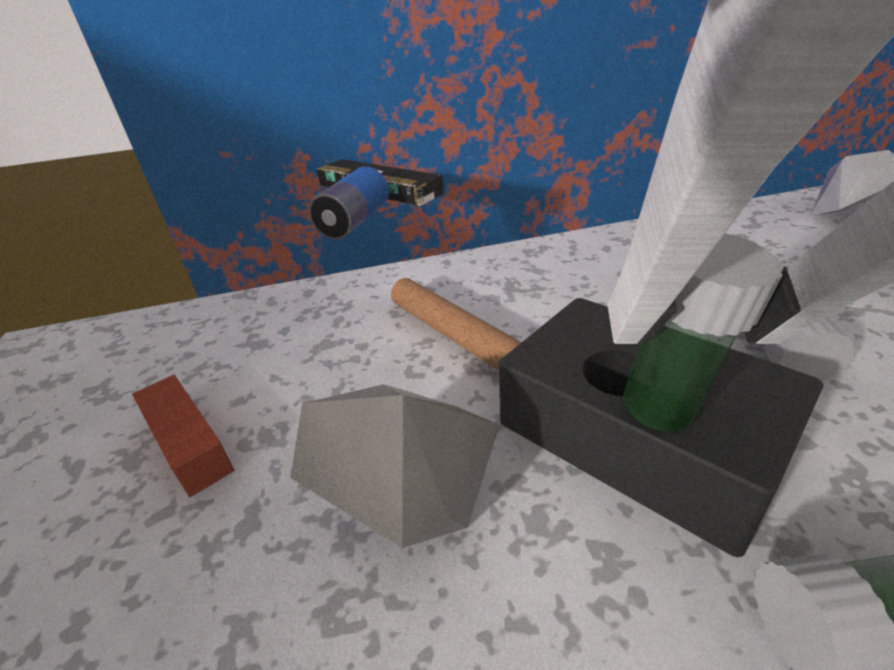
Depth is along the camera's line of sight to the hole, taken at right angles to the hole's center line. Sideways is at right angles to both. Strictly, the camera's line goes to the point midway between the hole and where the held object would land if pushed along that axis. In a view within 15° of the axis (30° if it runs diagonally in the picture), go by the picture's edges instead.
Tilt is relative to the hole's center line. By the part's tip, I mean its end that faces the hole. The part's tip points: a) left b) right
a

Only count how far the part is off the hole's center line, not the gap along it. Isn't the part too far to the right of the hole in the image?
Yes

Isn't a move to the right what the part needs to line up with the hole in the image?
No

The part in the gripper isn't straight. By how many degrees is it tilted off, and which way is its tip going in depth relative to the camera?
2°, tip away from the camera

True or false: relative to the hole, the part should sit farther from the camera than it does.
True
